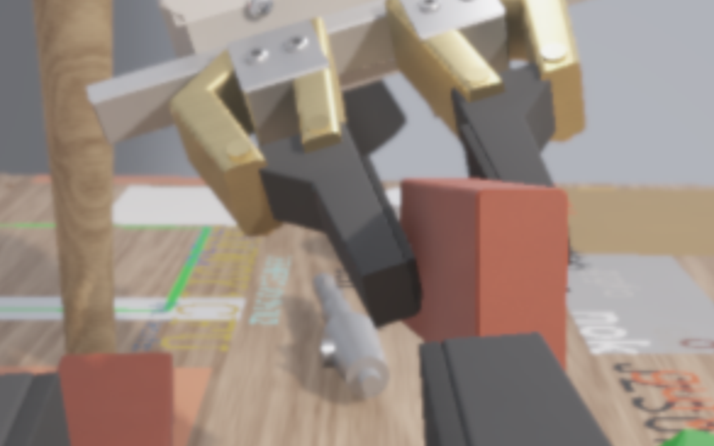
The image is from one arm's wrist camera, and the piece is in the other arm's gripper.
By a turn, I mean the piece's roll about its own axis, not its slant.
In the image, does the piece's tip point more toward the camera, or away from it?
toward
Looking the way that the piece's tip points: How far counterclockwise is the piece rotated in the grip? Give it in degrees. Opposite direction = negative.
17
